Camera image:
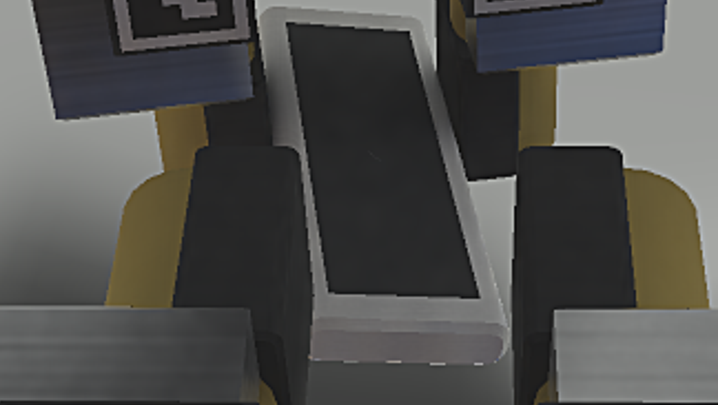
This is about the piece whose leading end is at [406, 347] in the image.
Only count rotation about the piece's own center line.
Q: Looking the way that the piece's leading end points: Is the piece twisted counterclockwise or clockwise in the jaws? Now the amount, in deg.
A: counterclockwise, 12°
